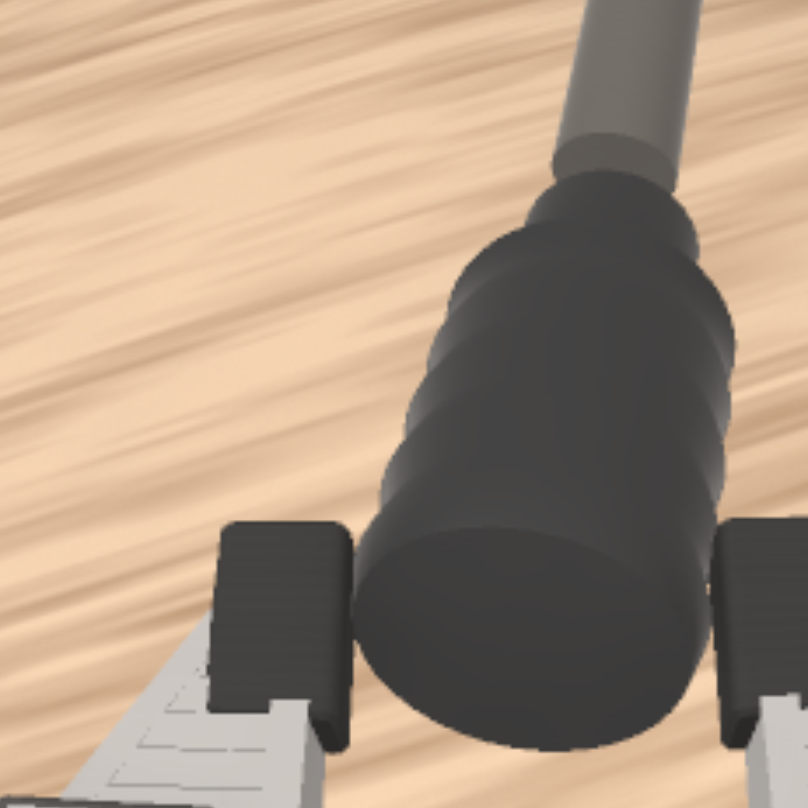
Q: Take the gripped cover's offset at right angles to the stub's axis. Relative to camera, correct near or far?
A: Far
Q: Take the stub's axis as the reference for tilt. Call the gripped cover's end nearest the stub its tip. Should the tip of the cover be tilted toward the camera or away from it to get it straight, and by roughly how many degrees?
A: Toward the camera, 21.9°
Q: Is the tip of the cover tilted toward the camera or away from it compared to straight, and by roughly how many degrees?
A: Away from the camera, 21.9°
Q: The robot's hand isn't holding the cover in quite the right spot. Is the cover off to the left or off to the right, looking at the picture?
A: It's off to the right.
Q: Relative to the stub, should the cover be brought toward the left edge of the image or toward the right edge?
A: It should be brought toward the left edge.
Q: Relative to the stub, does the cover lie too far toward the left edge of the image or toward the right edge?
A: It lies too far toward the right edge.
